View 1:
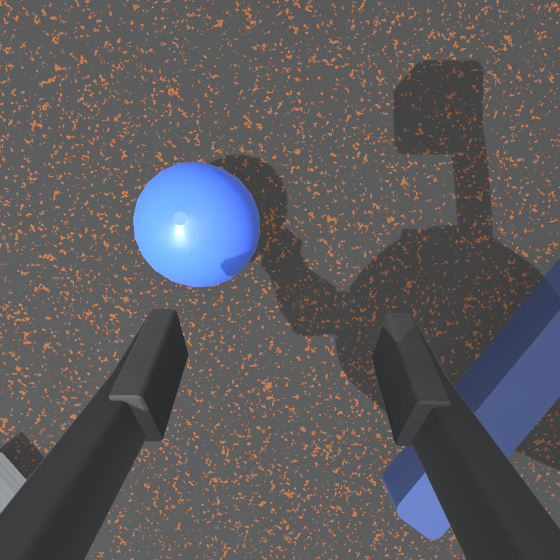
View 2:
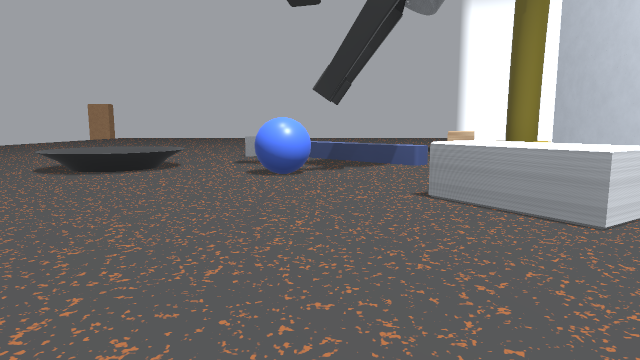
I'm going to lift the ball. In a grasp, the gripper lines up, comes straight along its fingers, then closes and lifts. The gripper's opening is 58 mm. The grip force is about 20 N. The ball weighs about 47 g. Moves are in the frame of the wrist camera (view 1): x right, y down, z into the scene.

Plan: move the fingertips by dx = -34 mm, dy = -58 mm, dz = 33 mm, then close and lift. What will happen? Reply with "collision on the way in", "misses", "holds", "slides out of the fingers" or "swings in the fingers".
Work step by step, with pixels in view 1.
Open fingertips: (123, 176) and (266, 178)
Their height above the table: 37 mm
Way in: clear.
The fingers overlap it by 26 mm from their tips.
Width at the pads: 46 mm
Once gripped, the pads press on it about 25° from head-on.
Weight: about 47 g
Center of mass: (199, 226)
The pads can hold that.
Answer: holds

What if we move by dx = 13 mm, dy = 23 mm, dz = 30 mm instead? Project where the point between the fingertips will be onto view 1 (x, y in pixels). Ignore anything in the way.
(314, 379)

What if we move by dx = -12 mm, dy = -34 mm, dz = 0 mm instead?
(239, 221)
